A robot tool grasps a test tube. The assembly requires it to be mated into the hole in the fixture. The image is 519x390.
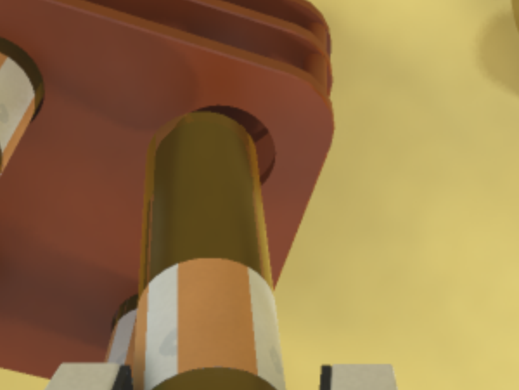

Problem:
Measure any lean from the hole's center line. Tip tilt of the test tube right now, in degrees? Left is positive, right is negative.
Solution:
+7°

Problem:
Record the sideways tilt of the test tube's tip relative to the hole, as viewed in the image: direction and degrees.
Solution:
Left, 7°

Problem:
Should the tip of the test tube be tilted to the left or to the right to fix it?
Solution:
The tip should be tilted to the right.

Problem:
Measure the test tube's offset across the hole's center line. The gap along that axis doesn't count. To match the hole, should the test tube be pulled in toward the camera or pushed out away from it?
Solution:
Pushed out

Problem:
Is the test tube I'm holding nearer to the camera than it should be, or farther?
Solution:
It's nearer than it should be.

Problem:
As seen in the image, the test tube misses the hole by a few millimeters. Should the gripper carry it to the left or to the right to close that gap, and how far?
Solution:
To the right, 3.4 mm

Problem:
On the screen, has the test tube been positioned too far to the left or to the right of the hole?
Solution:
It has been positioned too far to the left.

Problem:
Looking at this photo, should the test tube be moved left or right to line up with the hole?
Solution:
It should be moved right.
